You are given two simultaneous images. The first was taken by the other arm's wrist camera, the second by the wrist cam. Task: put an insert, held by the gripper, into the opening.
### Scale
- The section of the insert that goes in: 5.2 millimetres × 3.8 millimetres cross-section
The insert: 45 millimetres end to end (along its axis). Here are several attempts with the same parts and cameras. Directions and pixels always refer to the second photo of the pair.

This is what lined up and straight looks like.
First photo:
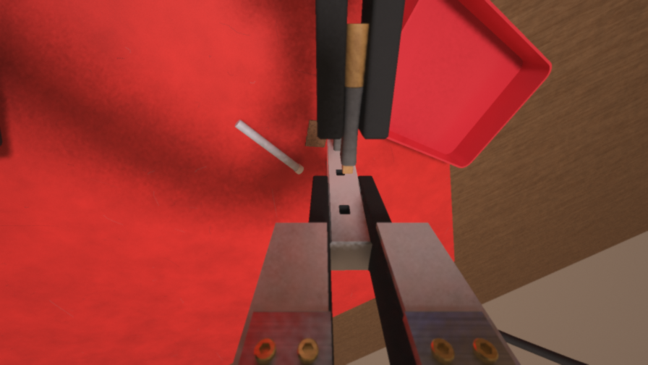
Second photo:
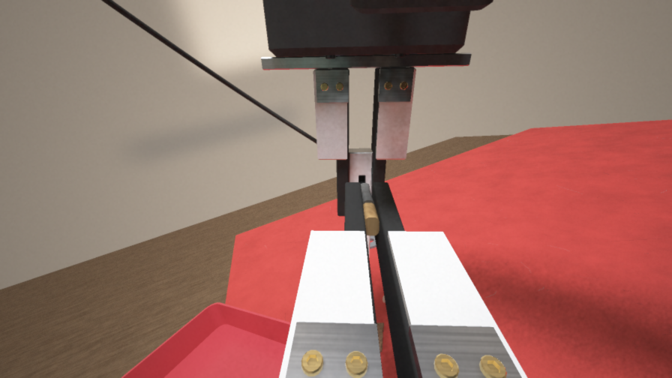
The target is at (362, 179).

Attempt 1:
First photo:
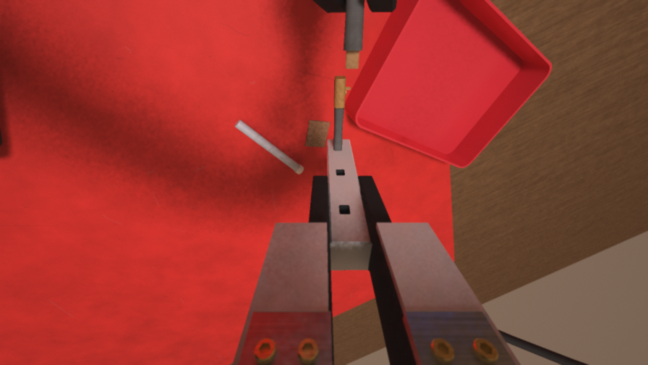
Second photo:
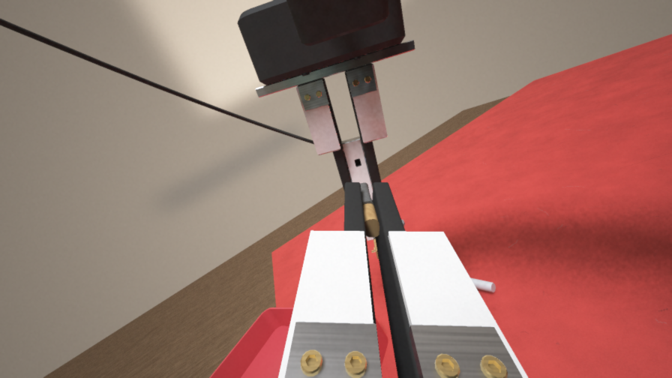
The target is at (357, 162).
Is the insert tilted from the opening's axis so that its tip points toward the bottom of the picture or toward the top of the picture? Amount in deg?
2° up

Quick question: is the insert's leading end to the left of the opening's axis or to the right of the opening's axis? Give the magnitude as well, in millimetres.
1.1 mm right

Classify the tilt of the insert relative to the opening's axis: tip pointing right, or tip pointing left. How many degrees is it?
1° left
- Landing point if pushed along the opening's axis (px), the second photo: (359, 167)
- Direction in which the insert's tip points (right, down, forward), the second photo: [0.03, -0.33, 0.94]
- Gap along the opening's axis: 53.7 mm

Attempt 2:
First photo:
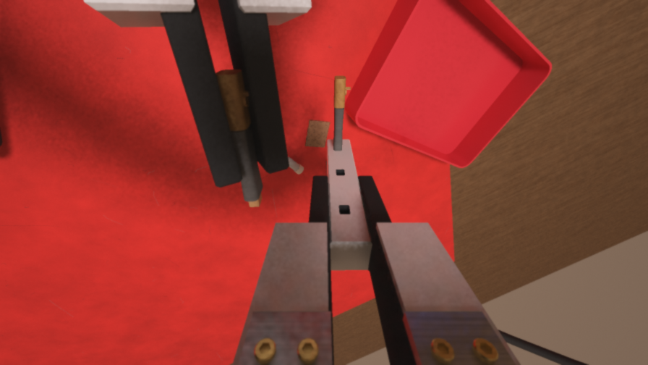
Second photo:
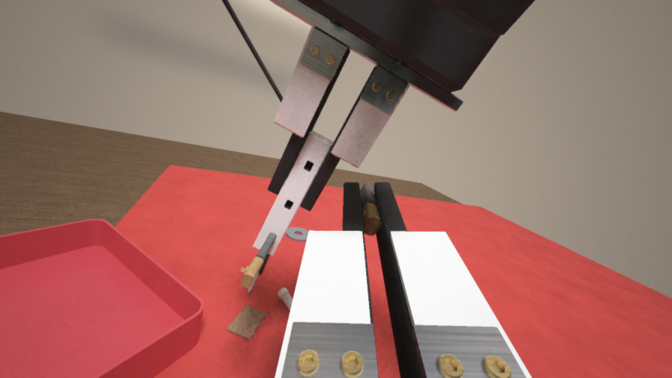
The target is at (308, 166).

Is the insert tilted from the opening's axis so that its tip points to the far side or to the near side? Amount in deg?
0°

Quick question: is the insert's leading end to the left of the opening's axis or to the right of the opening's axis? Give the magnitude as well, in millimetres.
34.1 mm right

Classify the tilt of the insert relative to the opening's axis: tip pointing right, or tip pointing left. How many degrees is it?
0°
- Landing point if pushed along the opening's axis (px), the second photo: (363, 184)
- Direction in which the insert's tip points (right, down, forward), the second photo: [0.04, -0.30, 0.95]
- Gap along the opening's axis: 8.8 mm

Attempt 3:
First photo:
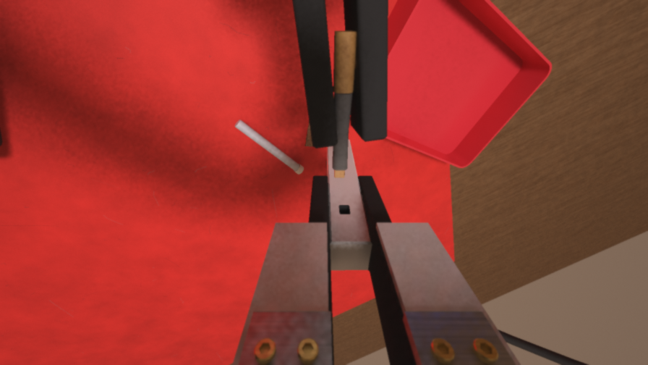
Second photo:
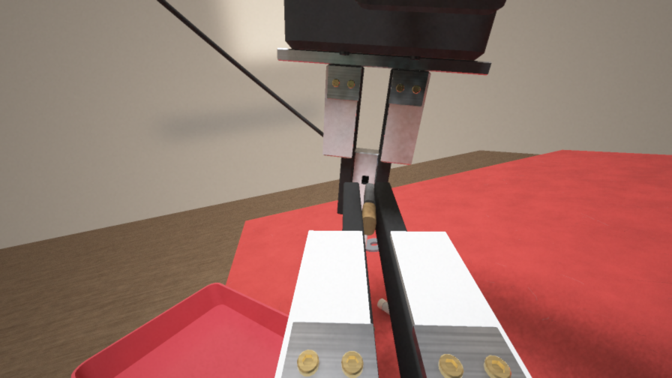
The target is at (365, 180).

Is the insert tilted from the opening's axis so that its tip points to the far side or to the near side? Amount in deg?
0°

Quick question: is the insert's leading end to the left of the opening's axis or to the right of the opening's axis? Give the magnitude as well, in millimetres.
2.9 mm right

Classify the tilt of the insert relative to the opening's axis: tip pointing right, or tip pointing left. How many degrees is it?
0°
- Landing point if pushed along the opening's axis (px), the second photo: (369, 180)
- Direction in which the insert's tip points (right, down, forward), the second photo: [0.14, -0.30, 0.94]
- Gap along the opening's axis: 17.8 mm

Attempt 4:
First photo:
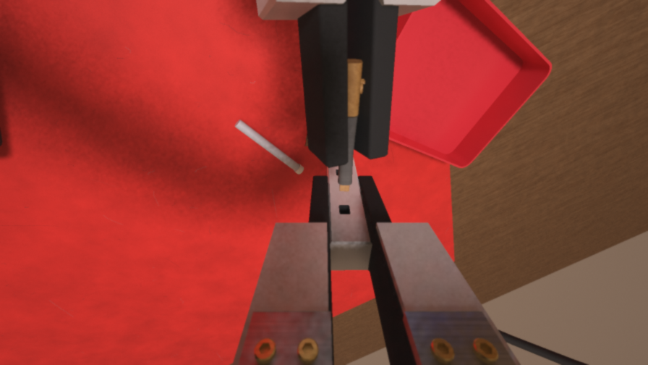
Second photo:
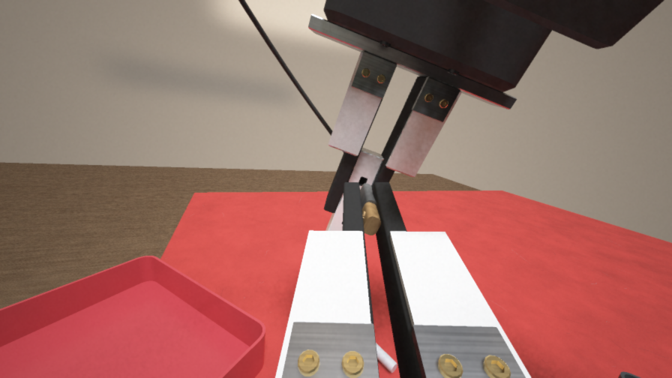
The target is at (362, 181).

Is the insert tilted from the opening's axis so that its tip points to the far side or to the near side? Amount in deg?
0°

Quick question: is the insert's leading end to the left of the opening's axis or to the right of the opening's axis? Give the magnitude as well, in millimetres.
0.3 mm left

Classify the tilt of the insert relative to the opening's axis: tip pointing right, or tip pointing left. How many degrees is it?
0°
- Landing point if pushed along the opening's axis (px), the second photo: (362, 183)
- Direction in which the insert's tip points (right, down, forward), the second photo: [0.04, -0.30, 0.95]
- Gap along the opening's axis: 10.4 mm

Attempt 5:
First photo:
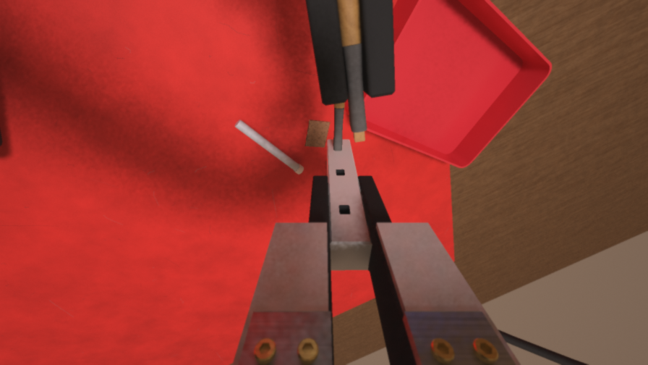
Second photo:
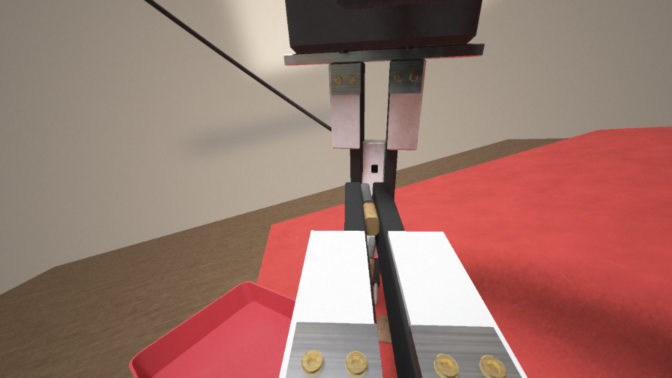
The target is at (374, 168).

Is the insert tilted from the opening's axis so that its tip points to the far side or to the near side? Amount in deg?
2° to the far side

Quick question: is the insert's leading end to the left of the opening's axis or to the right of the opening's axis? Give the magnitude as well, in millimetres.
3.0 mm left

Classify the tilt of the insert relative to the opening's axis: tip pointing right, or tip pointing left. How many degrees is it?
9° left
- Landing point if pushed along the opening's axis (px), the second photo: (368, 175)
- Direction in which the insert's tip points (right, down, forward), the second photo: [0.04, -0.30, 0.95]
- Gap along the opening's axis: 30.0 mm
